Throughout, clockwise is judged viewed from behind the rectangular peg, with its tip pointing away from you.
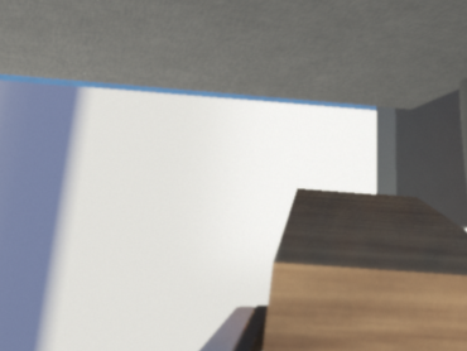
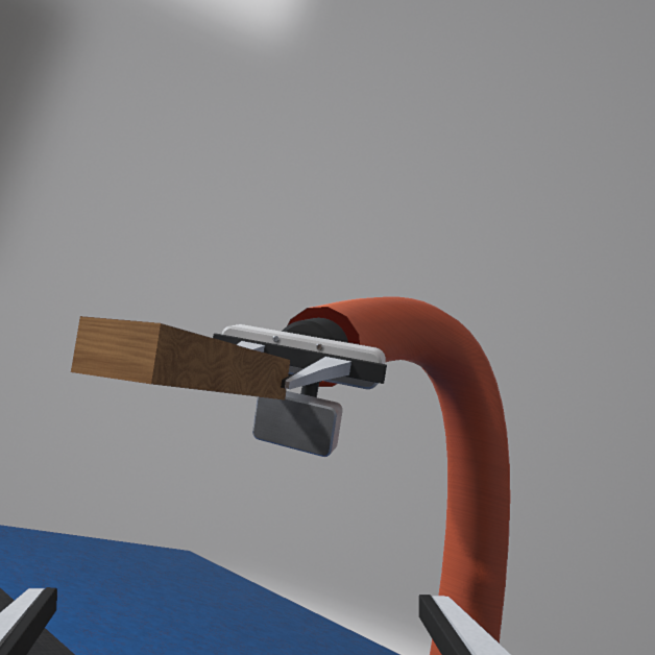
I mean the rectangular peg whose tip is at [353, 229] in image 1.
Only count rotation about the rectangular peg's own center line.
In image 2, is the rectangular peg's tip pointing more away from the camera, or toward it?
Toward

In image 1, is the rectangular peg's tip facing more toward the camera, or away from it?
Away

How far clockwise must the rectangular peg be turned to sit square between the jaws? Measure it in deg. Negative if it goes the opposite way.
-4

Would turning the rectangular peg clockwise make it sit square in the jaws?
No
